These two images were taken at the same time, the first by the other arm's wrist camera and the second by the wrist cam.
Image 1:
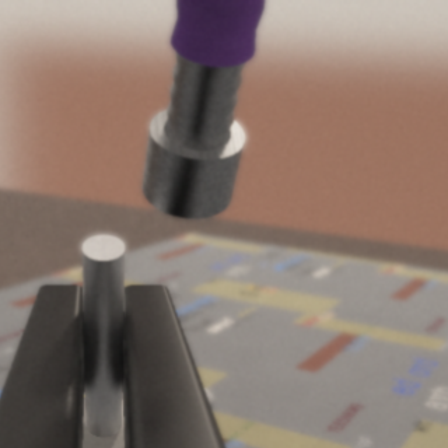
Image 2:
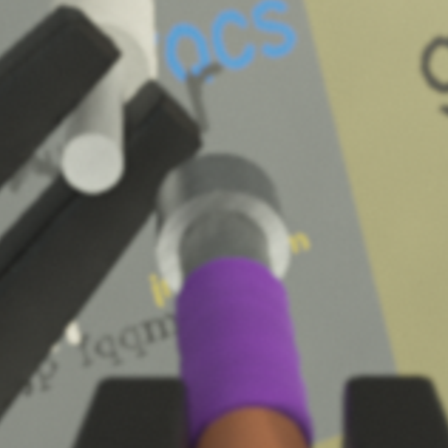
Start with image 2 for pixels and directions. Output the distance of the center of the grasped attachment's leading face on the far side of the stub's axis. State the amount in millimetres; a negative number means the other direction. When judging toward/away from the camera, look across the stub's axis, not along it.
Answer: +3.3

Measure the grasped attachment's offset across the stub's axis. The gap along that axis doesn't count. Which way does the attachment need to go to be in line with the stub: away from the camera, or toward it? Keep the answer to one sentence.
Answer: It needs to go toward the camera.

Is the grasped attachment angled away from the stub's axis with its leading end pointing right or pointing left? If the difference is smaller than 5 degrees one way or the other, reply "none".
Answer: none

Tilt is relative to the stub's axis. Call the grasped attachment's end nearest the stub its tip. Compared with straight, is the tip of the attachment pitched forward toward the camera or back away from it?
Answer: The tip is pitched forward toward the camera.

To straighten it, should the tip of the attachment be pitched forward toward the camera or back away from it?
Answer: The tip should be pitched back away from the camera.

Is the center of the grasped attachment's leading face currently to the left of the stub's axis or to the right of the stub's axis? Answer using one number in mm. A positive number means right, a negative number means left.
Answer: +10.7

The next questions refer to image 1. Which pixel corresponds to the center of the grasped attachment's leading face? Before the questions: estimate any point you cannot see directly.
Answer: x=186, y=192

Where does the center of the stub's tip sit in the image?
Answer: x=103, y=247

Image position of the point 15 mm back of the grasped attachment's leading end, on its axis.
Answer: x=207, y=77

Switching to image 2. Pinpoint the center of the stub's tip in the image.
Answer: x=92, y=162

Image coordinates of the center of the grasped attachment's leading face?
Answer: x=217, y=209

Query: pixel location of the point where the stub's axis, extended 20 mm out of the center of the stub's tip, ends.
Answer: x=87, y=240

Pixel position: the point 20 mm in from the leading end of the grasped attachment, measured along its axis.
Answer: x=232, y=317

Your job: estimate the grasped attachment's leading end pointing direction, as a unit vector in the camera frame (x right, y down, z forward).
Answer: [-0.08, -0.51, 0.86]

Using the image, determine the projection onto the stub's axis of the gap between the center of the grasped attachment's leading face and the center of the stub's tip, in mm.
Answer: 4.0

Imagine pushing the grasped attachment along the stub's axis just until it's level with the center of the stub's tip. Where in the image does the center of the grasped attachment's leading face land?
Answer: x=215, y=195

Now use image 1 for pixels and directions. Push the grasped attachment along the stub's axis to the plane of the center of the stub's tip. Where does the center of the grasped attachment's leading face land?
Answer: x=184, y=220
